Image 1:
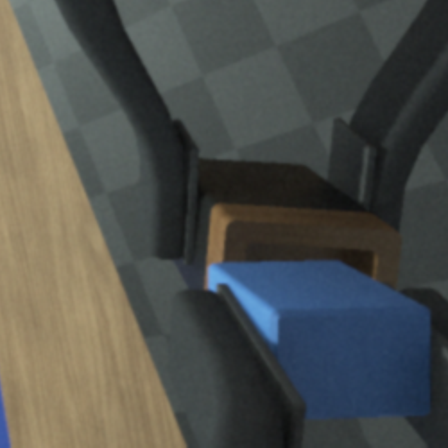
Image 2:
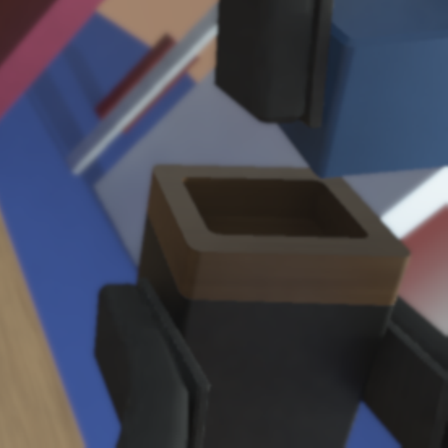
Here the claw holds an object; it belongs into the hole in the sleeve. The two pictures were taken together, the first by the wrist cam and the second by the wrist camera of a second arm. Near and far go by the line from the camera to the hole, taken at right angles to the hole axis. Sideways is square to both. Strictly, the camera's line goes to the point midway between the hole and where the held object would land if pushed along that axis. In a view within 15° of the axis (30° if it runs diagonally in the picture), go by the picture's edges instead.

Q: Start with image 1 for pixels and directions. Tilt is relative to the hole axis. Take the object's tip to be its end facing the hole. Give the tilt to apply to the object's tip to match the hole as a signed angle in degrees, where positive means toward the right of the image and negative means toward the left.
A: +9°

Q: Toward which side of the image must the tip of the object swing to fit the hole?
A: Right

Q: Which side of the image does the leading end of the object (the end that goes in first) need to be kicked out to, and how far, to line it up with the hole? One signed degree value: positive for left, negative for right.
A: -9°

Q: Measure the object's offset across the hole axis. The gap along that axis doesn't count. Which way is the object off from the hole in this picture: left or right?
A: left

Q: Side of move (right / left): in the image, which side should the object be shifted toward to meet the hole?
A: Right

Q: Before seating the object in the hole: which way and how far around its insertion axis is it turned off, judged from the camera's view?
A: counterclockwise 3°

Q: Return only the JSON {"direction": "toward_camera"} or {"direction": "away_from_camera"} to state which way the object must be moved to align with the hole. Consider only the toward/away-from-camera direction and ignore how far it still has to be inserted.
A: {"direction": "away_from_camera"}

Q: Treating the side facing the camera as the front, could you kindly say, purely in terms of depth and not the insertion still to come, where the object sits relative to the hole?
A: In front of it
